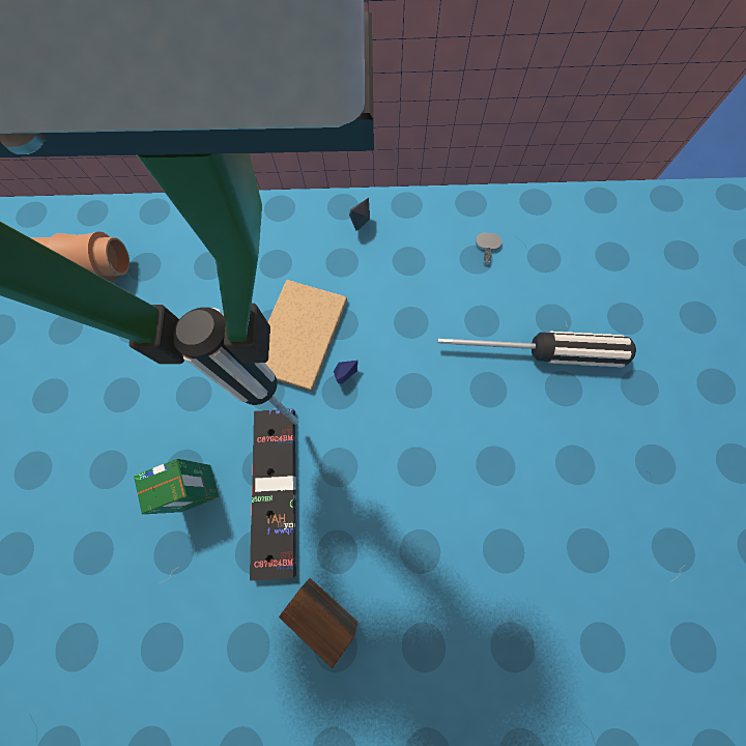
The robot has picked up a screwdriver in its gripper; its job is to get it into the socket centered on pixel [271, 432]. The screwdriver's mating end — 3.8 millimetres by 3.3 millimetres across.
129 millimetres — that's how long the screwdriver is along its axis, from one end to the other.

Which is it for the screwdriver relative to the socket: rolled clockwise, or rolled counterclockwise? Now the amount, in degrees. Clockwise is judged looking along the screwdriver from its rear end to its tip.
Can't tell exactly from this view: probably between 29° clockwise and 13° counterclockwise. I'd look again from closer, or from another side.

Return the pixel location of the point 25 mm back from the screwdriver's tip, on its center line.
[284, 411]

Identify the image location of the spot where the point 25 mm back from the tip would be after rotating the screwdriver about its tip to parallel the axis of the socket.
[287, 414]

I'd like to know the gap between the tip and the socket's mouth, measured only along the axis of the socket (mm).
7.9

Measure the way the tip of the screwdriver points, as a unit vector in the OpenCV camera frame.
[0.10, 0.37, 0.92]

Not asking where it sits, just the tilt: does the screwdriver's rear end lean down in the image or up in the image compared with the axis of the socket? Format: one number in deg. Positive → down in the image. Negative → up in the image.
-5

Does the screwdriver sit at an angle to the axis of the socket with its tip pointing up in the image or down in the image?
Down

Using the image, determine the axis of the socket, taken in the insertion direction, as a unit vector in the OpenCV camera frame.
[0.03, 0.29, 0.96]

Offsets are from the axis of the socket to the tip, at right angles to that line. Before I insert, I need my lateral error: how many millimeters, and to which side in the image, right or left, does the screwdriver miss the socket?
17.8 mm, right

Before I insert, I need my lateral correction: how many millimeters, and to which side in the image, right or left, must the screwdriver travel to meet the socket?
17.8 mm, left

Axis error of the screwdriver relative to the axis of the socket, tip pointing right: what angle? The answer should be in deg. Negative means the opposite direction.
4

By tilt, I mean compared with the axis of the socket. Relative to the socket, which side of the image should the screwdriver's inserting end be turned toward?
Left

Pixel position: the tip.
[296, 422]

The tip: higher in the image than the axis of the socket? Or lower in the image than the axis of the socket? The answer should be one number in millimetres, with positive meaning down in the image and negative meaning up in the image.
-5.3

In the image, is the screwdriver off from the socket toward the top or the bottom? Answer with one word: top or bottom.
top

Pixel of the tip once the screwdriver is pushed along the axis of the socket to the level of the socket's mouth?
[298, 424]
